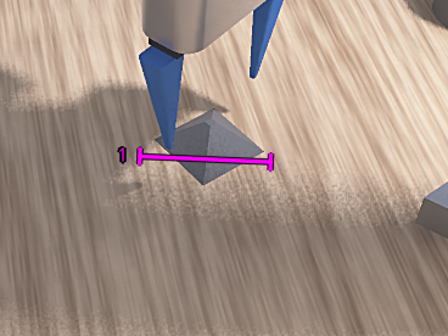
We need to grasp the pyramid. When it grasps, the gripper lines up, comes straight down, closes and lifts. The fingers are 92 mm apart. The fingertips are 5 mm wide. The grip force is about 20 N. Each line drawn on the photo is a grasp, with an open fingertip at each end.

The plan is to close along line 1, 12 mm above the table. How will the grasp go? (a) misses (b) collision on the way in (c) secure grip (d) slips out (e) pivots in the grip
a
